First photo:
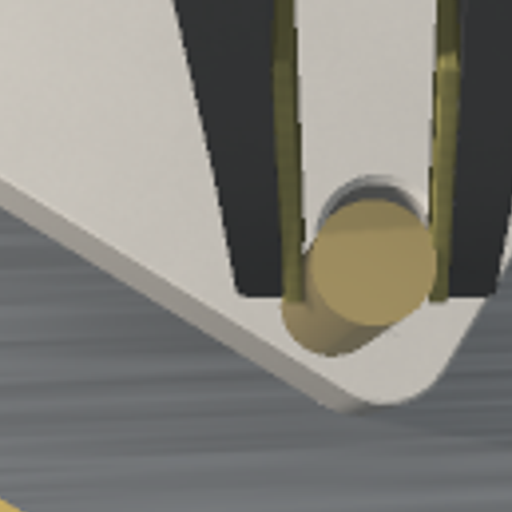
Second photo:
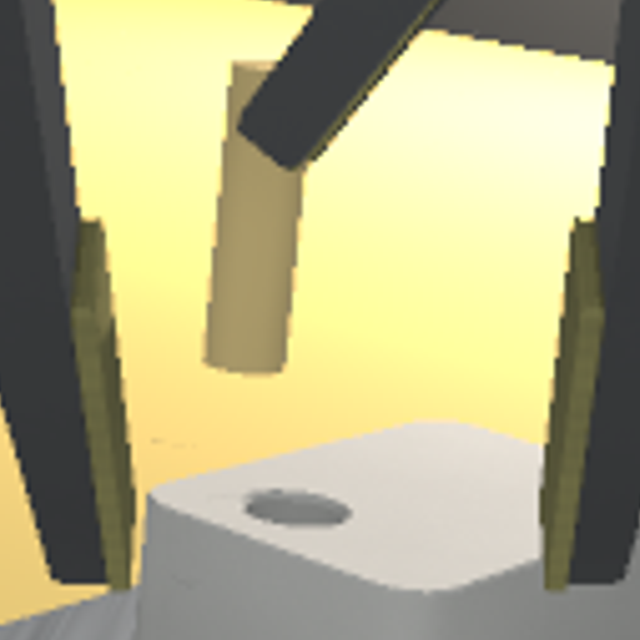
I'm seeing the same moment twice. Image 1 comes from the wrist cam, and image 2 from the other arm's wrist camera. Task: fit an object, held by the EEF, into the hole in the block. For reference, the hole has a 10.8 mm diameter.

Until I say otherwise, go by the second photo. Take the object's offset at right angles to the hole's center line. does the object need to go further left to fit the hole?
no

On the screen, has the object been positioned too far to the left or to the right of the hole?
It has been positioned too far to the left.

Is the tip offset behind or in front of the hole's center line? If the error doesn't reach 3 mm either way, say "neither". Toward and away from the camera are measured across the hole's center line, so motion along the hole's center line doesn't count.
behind

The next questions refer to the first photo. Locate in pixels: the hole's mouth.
[380, 238]

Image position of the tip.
[331, 305]

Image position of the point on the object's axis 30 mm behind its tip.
[372, 264]

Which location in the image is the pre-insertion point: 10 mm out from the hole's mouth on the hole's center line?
[393, 223]

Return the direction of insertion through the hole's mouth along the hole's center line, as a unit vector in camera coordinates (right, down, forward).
[-0.12, 0.08, 0.99]

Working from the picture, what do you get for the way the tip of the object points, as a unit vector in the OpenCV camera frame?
[-0.11, 0.08, 0.99]

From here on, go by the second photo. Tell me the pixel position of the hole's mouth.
[294, 508]

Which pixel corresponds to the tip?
[243, 364]

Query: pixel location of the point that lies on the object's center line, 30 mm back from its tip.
[272, 79]

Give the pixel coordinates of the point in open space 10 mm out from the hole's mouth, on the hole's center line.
[304, 418]

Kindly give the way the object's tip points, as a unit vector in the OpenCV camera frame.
[-0.11, 0.93, 0.35]

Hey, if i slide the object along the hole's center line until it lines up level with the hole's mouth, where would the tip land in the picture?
[231, 482]

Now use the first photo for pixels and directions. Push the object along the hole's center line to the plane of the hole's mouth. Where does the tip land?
[318, 319]
